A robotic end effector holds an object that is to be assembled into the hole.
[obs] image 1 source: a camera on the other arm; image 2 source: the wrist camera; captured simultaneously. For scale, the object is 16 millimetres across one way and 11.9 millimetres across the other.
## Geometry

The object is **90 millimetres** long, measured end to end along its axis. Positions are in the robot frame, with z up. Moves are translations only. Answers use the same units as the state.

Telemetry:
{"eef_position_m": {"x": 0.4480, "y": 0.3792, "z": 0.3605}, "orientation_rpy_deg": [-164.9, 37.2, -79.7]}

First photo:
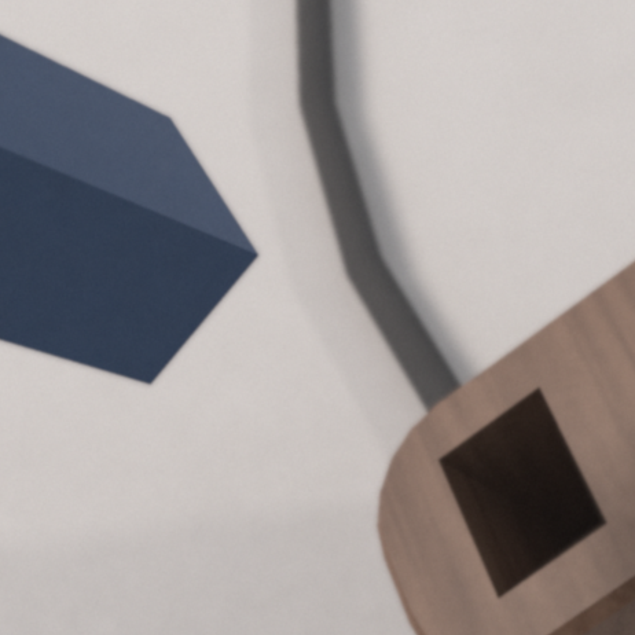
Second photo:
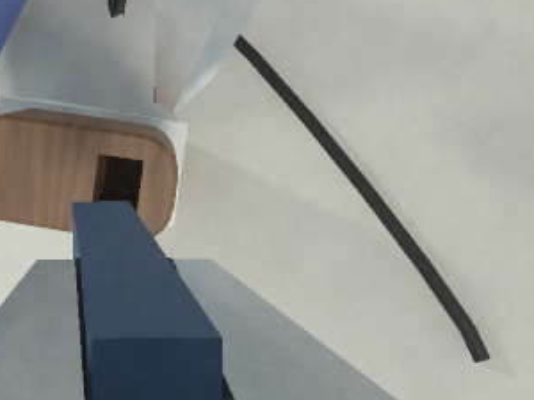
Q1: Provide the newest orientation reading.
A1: [-164.9, 37.2, -79.7]
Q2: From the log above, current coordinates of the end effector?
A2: {"x": 0.4480, "y": 0.3792, "z": 0.3605}
